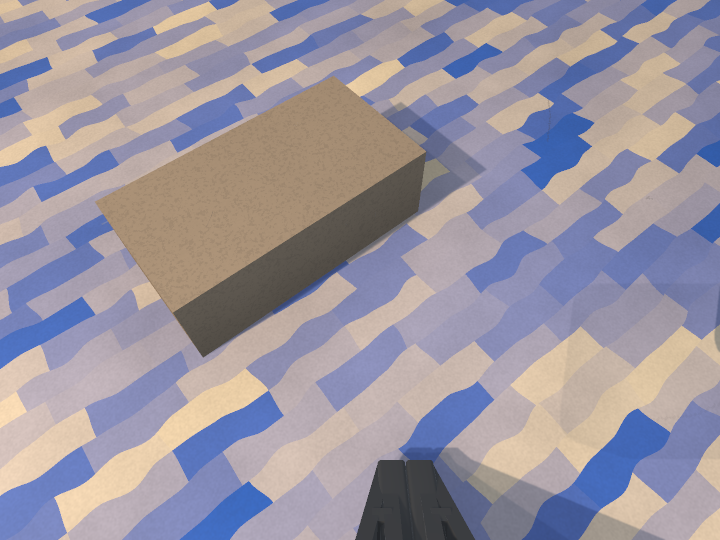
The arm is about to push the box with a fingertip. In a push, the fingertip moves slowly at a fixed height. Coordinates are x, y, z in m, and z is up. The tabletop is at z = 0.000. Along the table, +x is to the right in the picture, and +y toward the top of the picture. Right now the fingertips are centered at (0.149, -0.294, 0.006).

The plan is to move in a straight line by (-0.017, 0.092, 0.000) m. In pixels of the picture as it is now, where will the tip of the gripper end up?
(341, 184)

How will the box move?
It slides, and turns counterclockwise by about 30° (seen from above).

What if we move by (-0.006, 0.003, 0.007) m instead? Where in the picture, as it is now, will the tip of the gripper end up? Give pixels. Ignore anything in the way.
(379, 451)

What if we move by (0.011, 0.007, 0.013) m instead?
(453, 426)

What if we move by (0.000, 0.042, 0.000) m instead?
(398, 315)
